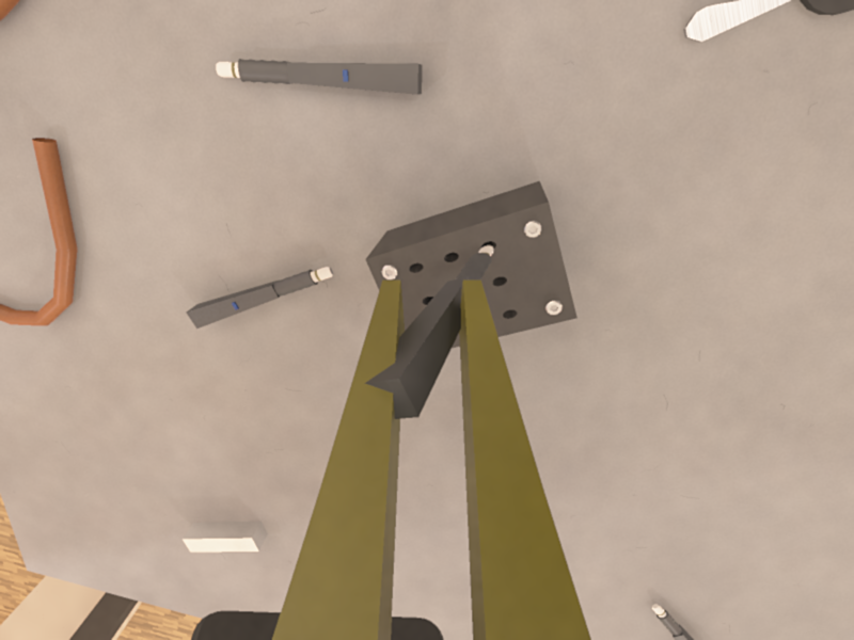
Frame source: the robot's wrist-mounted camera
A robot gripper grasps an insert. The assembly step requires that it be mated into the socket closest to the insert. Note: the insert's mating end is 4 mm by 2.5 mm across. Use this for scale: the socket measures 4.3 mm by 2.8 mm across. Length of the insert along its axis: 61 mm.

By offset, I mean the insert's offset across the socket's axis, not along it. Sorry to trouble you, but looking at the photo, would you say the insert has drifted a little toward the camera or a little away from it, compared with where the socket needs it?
toward

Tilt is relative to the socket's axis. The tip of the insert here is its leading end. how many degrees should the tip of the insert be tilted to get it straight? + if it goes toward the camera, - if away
-5°

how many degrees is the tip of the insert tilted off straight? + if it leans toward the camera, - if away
+5°

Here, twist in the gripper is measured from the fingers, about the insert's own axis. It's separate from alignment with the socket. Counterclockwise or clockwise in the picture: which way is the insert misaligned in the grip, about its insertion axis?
counterclockwise

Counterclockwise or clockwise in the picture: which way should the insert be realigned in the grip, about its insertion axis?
clockwise

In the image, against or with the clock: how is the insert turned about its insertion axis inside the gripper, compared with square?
against the clock

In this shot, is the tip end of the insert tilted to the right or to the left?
It's tilted to the right.

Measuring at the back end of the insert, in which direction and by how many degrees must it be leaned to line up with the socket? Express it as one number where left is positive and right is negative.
-13°

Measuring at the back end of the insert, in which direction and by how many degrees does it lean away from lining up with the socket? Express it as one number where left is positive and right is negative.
+13°
